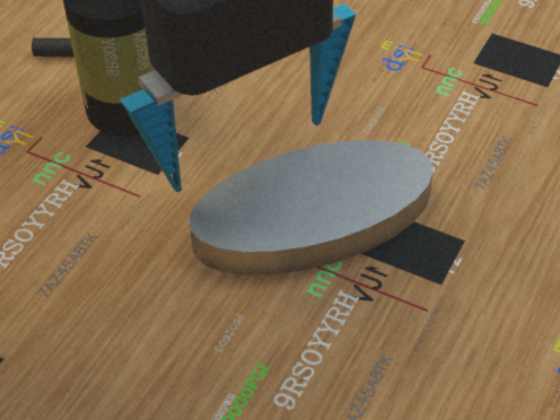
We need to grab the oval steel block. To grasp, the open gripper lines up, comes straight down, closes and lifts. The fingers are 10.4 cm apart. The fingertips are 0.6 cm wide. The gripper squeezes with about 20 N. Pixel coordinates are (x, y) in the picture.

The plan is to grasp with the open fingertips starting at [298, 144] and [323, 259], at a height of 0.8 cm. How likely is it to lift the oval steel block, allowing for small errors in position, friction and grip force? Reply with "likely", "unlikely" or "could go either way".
could go either way
